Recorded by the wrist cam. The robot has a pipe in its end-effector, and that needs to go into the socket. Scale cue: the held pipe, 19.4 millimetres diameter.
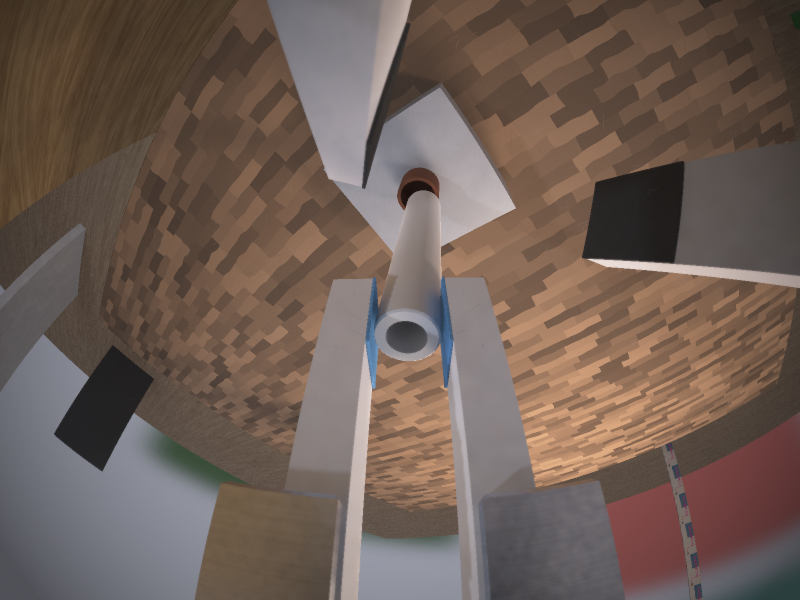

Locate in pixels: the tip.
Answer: [423, 206]
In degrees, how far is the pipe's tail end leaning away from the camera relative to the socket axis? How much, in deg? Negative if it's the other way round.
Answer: -6.2
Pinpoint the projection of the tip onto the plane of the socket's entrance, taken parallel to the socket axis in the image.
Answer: [424, 203]
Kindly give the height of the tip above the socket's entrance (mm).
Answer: 3.9 mm
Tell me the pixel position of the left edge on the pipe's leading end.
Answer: [407, 203]
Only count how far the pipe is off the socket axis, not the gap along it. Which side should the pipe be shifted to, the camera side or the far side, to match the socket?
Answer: The camera side, 3.7 mm.
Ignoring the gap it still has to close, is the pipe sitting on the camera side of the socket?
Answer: No
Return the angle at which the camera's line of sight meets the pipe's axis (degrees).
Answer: 18.3°
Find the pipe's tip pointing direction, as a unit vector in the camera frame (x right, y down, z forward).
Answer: [0.10, -0.56, 0.83]
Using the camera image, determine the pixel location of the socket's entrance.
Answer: [417, 196]
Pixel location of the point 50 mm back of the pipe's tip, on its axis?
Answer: [419, 241]
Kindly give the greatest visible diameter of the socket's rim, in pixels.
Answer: 35 px
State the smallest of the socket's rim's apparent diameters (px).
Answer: 32 px
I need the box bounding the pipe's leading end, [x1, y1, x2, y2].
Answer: [406, 190, 440, 221]
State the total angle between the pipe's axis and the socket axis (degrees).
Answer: 6.2°
